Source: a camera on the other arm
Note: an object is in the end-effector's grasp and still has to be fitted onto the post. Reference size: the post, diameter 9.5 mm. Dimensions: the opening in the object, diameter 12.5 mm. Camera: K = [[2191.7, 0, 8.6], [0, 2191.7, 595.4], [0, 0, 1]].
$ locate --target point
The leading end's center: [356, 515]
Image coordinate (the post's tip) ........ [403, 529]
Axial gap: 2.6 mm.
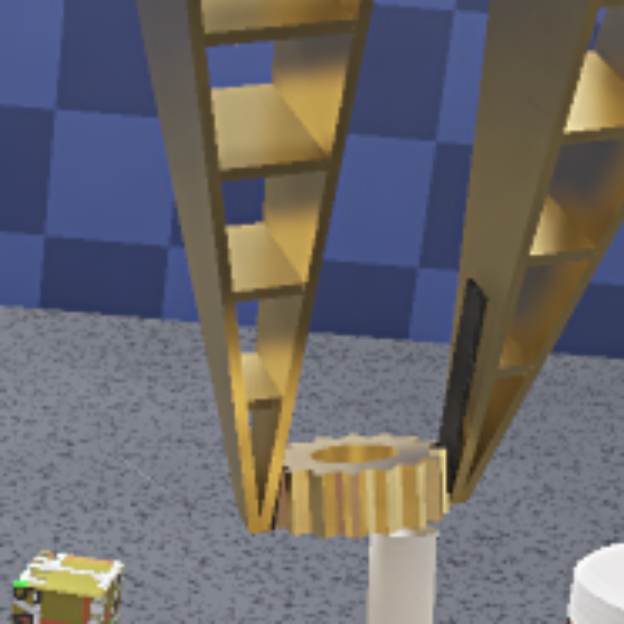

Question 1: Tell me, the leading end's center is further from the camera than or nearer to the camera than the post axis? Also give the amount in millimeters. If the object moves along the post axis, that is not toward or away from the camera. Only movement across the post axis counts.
Unclear from this view: somewhere between 5.0 mm nearer and 5.0 mm further. A closer look or another angle would help.
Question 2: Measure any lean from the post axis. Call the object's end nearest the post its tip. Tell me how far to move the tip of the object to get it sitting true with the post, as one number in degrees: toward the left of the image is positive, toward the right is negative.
4.5°
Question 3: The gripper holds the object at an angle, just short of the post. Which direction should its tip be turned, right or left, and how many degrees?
Left, 4.5 degrees
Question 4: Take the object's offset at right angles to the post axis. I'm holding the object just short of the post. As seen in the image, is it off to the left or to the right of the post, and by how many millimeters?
To the left, 6.8 mm
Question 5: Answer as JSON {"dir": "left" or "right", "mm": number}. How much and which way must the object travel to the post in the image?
{"dir": "right", "mm": 6.8}
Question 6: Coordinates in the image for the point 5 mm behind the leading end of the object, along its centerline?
[354, 482]
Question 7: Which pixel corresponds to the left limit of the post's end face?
[370, 528]
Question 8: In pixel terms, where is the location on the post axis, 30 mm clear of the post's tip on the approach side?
[413, 323]
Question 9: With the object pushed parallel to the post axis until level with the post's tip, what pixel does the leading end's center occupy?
[355, 533]
